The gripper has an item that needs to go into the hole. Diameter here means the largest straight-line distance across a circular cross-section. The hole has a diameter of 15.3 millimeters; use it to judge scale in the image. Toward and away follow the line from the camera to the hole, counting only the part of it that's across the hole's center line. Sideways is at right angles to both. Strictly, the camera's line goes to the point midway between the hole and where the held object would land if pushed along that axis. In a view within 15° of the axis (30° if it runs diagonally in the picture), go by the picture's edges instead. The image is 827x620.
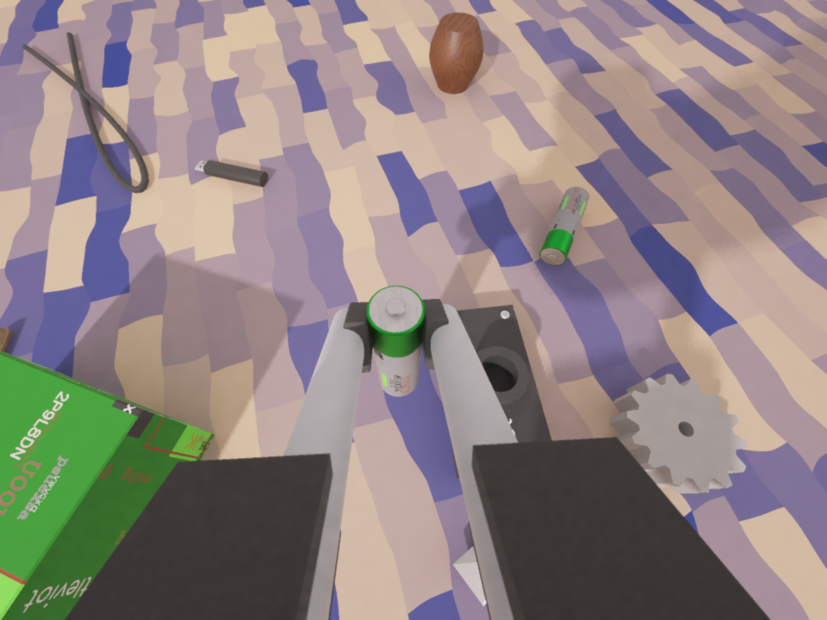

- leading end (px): (398, 377)
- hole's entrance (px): (498, 373)
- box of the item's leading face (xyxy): [379, 359, 418, 397]
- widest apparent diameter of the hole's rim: 39 px
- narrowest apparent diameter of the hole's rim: 35 px
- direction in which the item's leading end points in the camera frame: [-0.01, 0.49, 0.87]
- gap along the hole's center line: 12.9 mm
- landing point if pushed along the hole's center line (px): (399, 387)

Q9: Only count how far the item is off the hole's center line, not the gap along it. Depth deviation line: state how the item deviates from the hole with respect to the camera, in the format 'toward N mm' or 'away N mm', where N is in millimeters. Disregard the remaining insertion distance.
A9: toward 19.8 mm

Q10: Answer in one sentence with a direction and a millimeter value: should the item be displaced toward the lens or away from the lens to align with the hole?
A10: It should be displaced 19.8 mm away from the lens.

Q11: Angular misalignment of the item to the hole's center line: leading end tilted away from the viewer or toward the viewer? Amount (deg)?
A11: toward, 2 degrees

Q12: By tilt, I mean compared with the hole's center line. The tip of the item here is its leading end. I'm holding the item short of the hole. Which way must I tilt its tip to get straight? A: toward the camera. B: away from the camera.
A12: B
